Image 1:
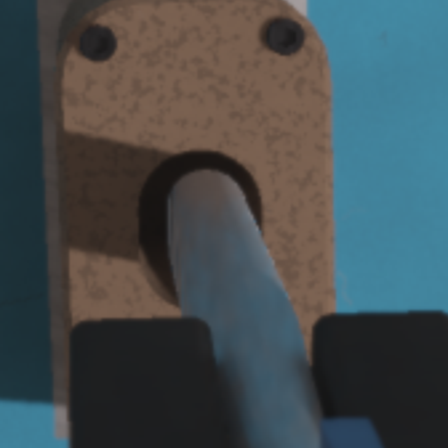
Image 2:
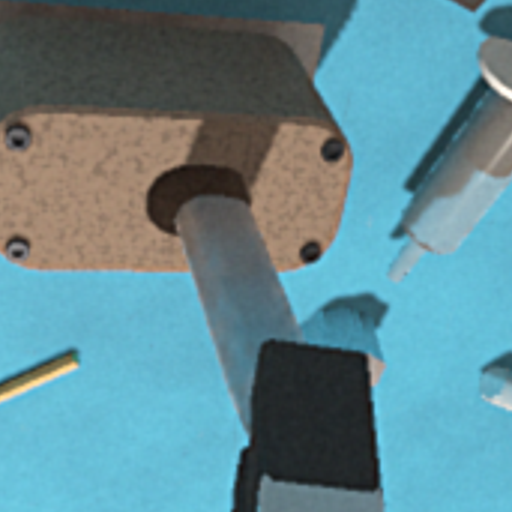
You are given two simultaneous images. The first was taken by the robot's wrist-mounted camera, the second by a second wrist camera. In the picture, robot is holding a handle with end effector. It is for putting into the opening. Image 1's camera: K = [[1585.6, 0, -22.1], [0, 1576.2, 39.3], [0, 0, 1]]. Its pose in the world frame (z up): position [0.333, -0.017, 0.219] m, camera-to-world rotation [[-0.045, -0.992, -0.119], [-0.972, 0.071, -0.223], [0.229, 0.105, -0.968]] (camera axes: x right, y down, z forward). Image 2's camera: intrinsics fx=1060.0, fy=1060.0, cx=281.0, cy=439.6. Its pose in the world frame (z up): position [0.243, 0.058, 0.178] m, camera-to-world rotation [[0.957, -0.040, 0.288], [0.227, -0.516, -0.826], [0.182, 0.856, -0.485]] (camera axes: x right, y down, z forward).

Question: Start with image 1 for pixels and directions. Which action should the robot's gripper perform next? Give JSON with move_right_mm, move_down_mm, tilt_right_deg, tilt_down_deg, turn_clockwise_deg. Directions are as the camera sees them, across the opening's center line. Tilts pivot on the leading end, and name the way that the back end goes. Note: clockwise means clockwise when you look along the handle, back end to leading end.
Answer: {"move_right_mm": -0.2, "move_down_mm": 1.7, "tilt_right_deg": 0, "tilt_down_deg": 0, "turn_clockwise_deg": 0}
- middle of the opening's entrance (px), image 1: [200, 231]
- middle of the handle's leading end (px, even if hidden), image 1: [204, 221]
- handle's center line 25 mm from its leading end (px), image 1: [222, 279]
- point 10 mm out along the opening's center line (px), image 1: [207, 252]
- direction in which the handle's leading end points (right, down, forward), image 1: [0.07, -0.13, 0.99]
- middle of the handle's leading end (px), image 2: [210, 209]
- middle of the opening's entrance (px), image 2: [199, 201]
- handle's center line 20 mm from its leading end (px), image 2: [232, 269]
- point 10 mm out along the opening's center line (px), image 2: [210, 230]
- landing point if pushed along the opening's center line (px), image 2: [208, 203]
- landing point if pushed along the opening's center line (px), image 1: [202, 217]
